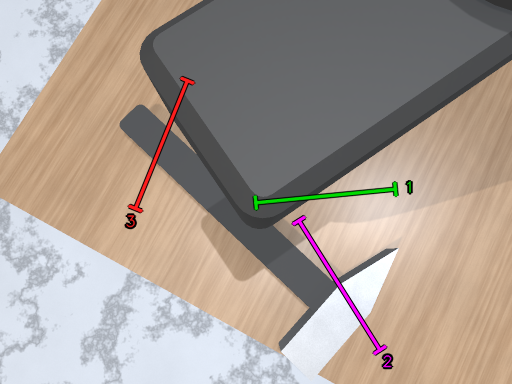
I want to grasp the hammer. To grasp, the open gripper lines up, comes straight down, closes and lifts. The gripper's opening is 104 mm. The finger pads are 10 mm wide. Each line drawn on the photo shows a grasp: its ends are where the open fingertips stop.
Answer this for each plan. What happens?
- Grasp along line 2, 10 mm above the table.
It's held firmly, and lifts cleanly.
